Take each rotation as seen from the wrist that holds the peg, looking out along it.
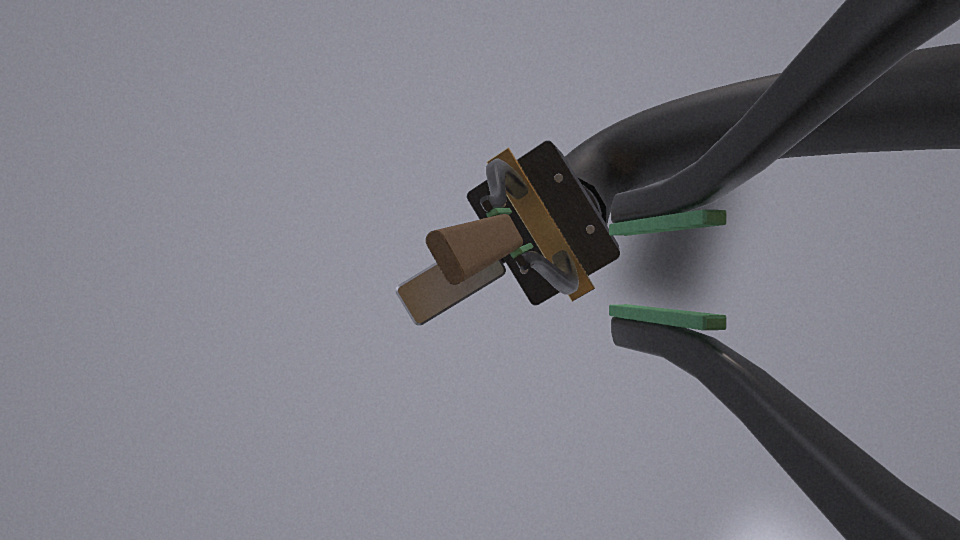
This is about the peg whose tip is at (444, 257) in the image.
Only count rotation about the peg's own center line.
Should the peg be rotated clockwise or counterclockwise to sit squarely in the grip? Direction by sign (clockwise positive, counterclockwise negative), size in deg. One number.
2.4
